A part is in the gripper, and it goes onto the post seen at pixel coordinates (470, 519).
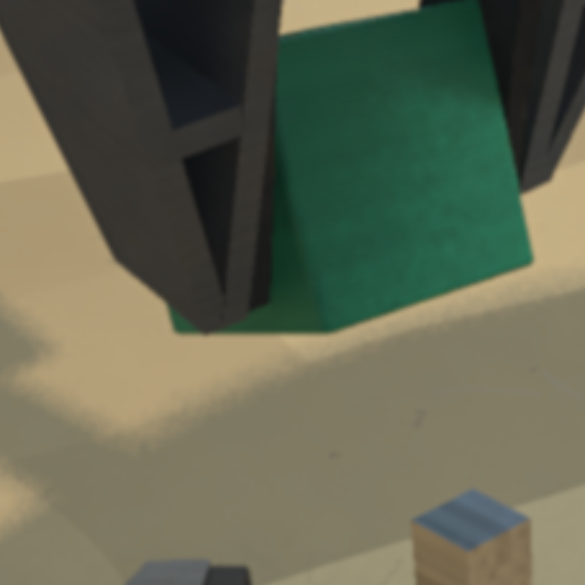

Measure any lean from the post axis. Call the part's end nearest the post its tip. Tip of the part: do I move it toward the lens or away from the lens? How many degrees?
Away from the lens, 17°
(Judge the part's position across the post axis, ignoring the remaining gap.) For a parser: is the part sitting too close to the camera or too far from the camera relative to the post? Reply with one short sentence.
It is too far from the camera.
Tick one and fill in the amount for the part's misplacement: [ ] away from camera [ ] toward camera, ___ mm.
Away from camera, 9.0 mm
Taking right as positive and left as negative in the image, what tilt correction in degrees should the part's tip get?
-9°
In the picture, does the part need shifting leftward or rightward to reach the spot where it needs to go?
It needs shifting rightward.
